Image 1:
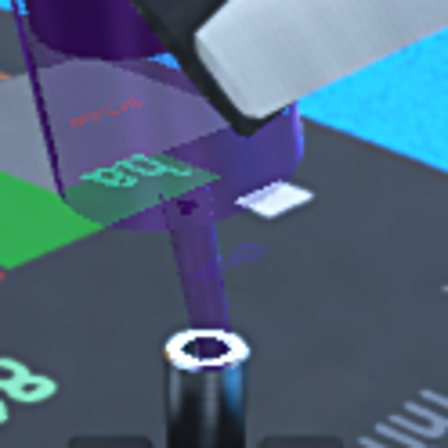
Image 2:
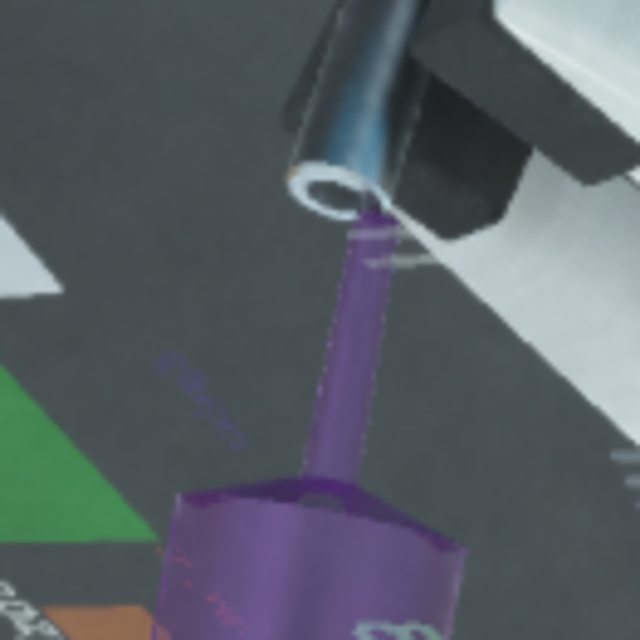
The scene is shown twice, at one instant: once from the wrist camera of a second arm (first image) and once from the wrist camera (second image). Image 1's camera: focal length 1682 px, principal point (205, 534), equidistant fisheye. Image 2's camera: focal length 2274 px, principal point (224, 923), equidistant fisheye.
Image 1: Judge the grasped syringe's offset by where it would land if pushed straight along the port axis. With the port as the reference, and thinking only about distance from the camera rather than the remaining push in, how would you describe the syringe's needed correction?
Further from the camera
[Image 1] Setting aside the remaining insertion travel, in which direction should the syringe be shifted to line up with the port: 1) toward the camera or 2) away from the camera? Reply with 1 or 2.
2
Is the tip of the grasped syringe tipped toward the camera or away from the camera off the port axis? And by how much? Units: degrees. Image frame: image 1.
Away, 12°
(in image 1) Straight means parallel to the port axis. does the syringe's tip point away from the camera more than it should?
yes
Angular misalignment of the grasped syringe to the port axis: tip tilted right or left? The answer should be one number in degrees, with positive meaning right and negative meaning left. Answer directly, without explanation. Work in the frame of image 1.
8
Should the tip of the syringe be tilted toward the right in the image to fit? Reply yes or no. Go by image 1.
no
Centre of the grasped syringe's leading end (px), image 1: (217, 359)
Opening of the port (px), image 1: (205, 347)
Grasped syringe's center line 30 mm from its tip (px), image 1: (161, 71)
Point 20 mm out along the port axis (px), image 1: (205, 142)
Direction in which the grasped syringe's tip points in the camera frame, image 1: [0.15, 0.68, 0.72]
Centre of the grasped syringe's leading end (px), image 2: (377, 218)
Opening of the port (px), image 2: (336, 196)
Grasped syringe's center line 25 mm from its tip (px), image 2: (313, 568)
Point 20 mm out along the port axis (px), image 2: (254, 453)
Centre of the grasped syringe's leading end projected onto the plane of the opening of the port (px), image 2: (379, 212)
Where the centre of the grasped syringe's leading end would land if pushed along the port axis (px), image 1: (217, 364)
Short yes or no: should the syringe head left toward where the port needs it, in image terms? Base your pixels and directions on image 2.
Yes
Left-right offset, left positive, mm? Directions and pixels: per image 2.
-3.2 mm
